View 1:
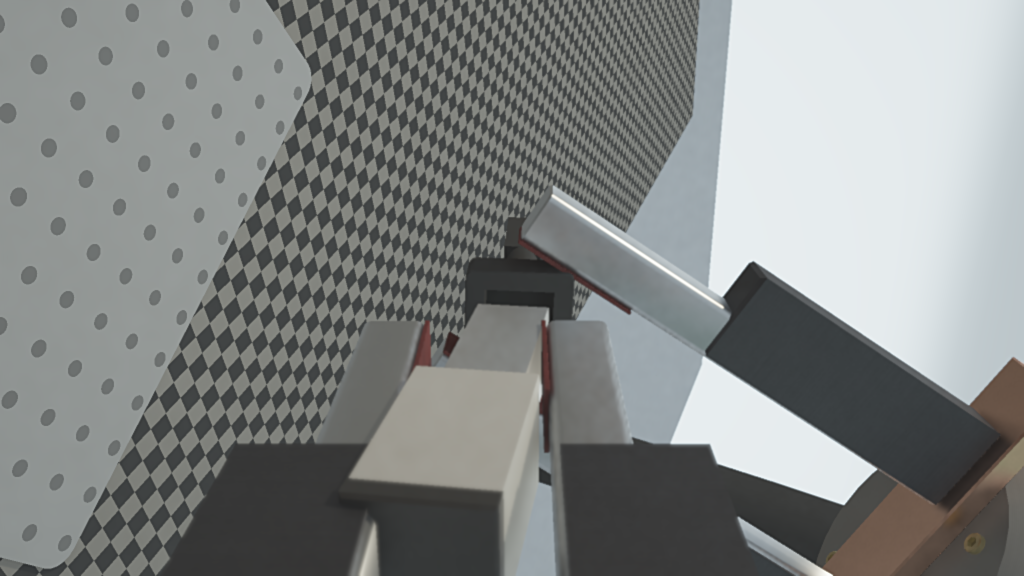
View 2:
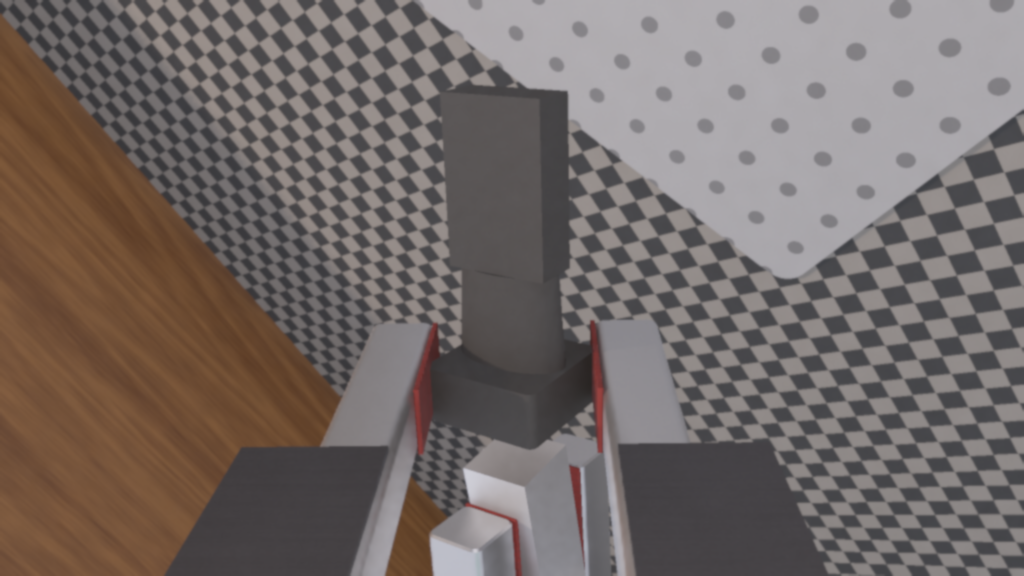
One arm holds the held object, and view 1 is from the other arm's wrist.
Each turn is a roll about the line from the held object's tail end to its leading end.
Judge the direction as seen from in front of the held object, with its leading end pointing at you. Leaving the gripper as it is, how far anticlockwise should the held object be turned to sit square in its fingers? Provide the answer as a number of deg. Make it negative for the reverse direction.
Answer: -31

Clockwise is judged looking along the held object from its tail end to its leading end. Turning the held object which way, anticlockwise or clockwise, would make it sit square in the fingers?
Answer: anticlockwise

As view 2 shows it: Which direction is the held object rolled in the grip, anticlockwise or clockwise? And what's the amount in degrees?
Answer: 31° clockwise

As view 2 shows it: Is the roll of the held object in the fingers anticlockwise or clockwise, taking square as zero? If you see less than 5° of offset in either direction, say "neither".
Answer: clockwise
